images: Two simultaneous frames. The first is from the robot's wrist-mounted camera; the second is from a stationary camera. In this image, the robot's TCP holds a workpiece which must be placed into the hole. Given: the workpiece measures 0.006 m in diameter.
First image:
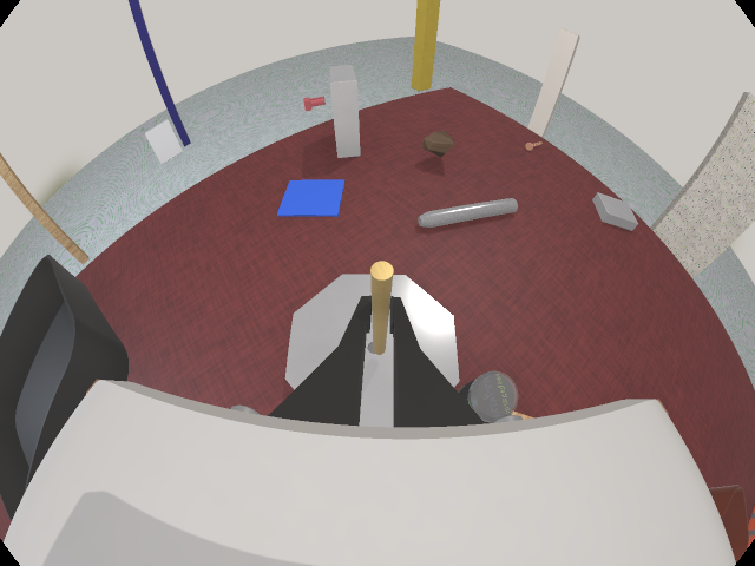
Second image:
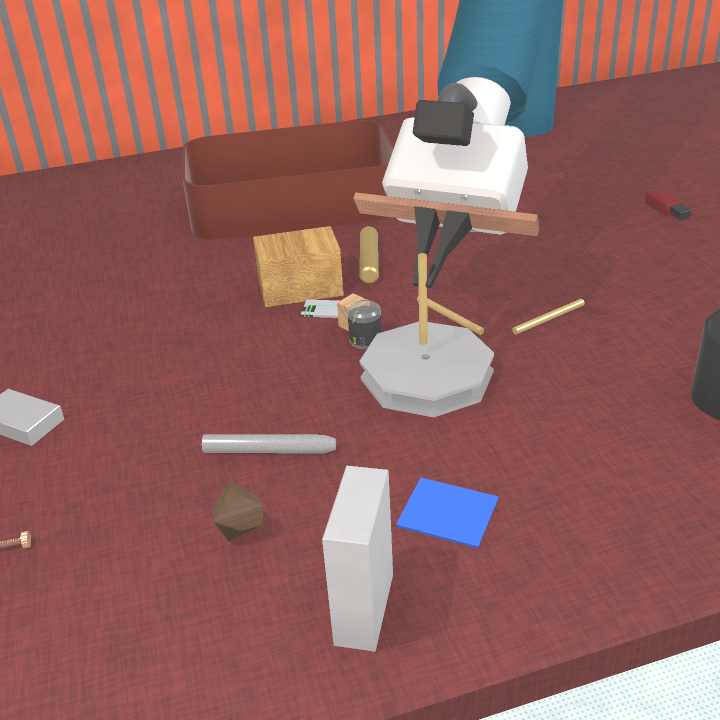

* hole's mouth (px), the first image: (374, 347)
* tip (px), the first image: (379, 348)
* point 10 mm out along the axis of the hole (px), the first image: (373, 341)
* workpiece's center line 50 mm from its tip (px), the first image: (380, 305)
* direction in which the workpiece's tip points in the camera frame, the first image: [0.00, 0.50, 0.87]
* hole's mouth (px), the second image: (425, 356)
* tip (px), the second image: (423, 342)
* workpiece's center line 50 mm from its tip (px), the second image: (422, 282)
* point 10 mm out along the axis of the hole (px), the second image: (425, 345)
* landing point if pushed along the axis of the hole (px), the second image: (423, 353)
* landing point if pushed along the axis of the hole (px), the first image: (379, 354)
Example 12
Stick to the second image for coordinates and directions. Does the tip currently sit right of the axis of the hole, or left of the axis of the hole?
left
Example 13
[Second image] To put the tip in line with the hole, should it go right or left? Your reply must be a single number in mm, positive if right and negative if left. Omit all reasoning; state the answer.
1.5
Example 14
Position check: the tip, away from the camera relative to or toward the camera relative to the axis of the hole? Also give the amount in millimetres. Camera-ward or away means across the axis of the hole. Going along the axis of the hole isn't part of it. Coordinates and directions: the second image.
away, 4.3 mm
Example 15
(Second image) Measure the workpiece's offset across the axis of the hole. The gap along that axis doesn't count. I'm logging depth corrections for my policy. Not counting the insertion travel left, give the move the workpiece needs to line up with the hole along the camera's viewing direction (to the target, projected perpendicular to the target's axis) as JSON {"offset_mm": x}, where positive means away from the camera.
{"offset_mm": -4.3}
